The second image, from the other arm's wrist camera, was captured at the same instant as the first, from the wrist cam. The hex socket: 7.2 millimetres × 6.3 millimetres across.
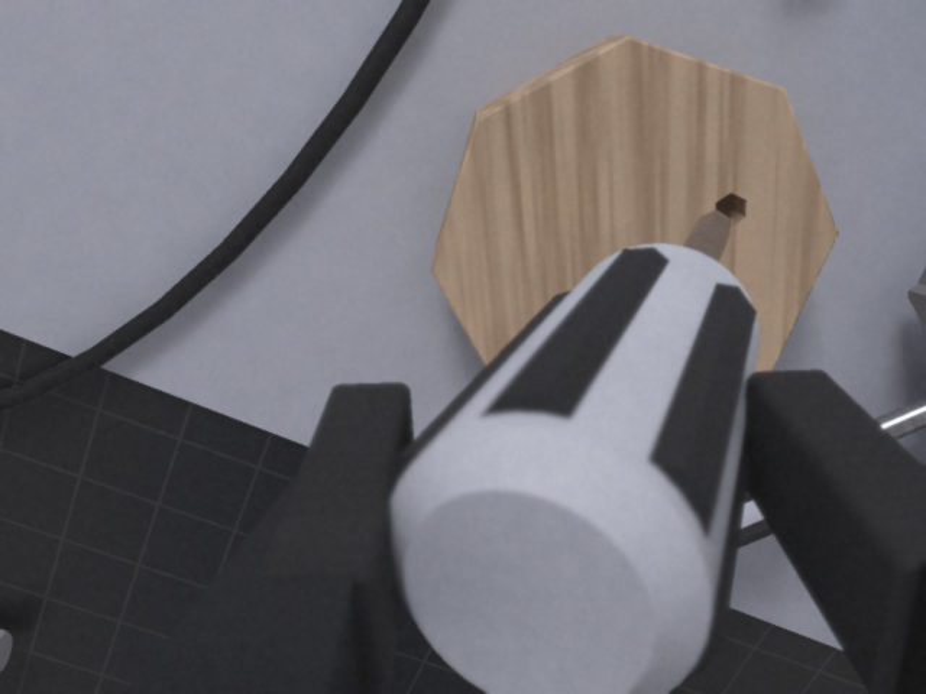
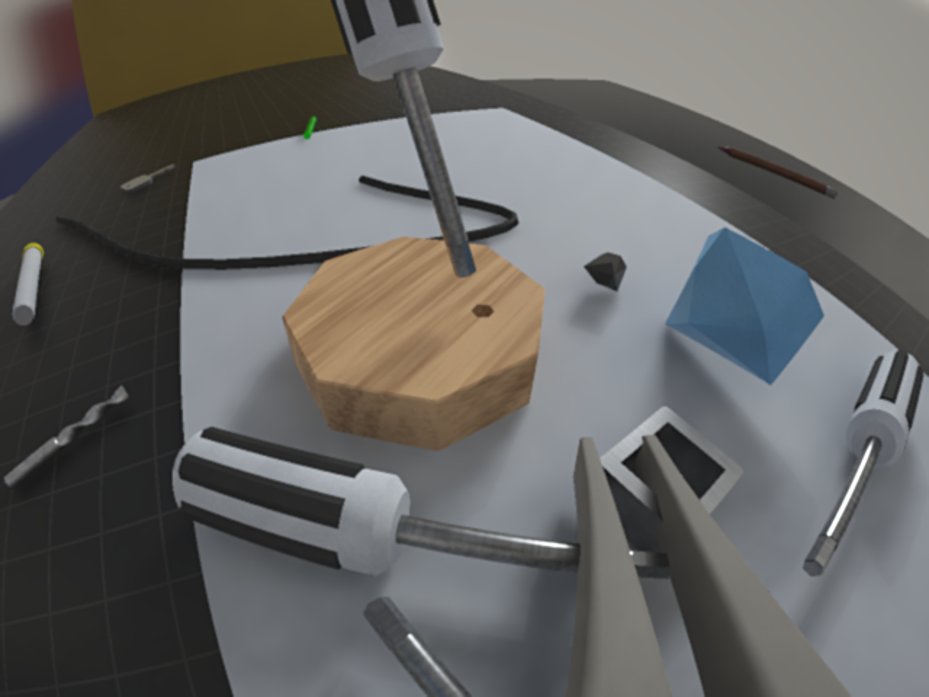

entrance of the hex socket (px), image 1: (730, 210)
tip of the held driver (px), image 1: (714, 226)
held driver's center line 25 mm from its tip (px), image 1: (698, 258)
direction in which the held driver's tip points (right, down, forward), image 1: [0.38, -0.34, 0.86]
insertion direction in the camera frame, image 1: [0.01, -0.36, 0.93]
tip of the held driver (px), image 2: (466, 274)
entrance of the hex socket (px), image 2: (482, 310)
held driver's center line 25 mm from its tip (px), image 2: (441, 193)
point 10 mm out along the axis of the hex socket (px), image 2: (484, 283)
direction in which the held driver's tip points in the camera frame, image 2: [0.27, 0.85, 0.46]
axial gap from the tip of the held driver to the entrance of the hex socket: 11.0 mm
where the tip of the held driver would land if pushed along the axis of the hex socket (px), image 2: (465, 304)
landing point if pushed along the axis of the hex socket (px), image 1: (699, 214)
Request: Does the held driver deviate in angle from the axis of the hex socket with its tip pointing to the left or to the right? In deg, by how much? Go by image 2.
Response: 17° right
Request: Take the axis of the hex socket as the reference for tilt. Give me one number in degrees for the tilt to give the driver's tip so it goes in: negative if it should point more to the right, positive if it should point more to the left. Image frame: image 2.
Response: +17°
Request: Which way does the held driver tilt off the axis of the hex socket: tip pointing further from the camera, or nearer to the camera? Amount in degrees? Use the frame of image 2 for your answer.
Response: 13° nearer
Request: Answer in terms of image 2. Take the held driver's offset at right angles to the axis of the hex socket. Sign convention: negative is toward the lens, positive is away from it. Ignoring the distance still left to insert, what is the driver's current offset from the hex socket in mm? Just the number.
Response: 3.1
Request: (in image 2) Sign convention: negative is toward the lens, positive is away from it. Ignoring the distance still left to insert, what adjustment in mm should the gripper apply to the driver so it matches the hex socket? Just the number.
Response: -3.1
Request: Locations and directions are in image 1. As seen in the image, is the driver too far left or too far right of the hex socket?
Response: Too far left
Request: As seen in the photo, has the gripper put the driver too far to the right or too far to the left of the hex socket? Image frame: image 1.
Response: It has put it too far to the left.
